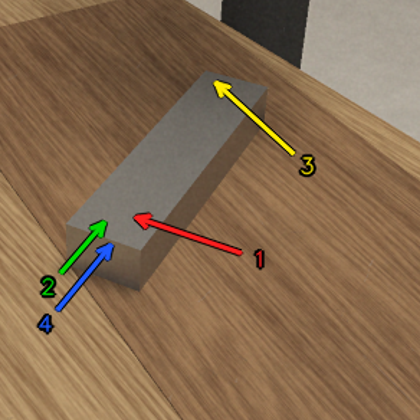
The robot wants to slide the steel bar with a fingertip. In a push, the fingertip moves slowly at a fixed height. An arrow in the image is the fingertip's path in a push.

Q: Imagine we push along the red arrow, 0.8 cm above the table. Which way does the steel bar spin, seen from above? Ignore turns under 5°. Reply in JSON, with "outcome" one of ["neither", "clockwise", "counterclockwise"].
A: {"outcome": "clockwise"}
